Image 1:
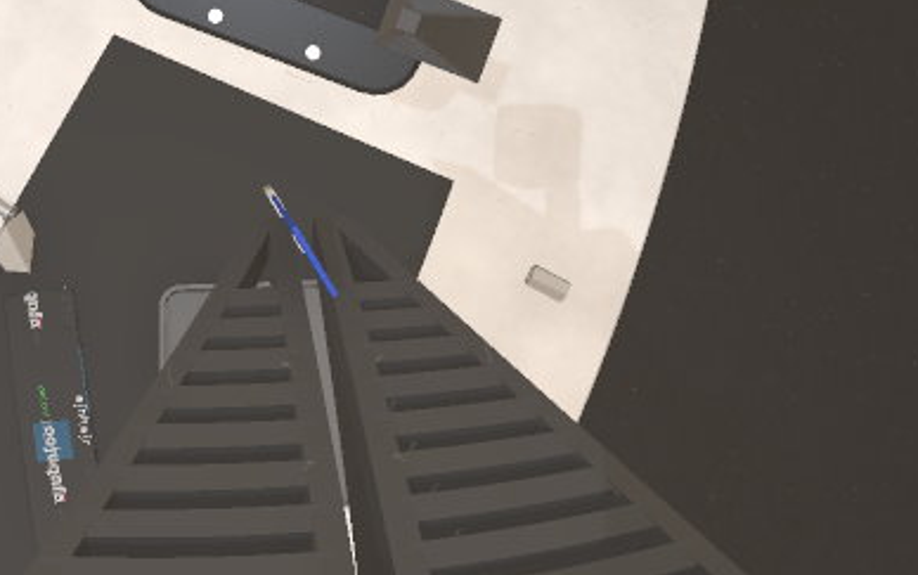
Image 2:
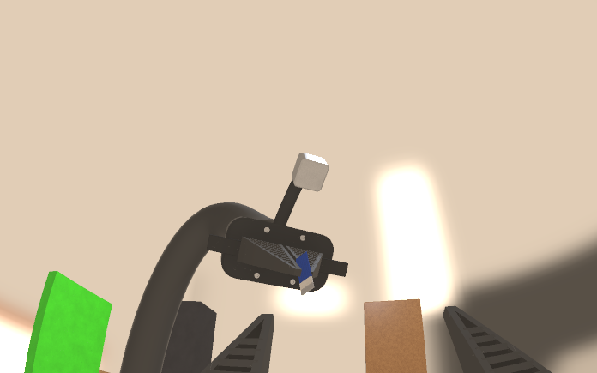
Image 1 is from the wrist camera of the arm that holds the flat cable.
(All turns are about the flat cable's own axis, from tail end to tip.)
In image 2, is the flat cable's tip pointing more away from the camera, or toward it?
Toward
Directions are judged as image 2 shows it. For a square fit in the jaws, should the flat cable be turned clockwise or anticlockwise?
Anticlockwise
